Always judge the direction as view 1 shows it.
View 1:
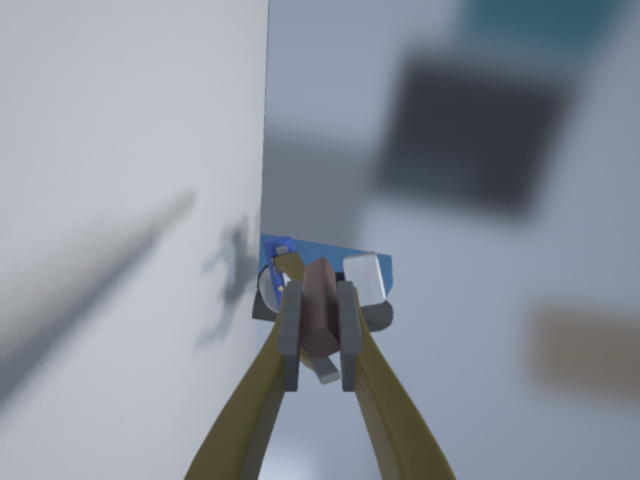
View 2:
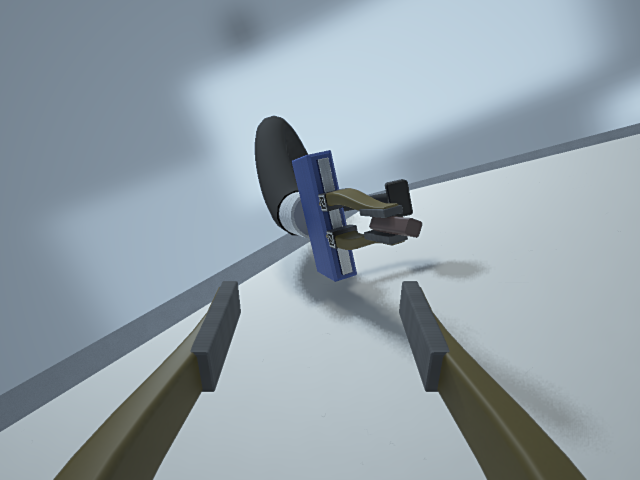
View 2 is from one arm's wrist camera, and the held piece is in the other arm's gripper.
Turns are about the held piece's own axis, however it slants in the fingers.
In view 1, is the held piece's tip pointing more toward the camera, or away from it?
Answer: Away

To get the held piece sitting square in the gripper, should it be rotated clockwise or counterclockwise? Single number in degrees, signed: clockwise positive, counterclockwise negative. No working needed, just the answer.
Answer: 31
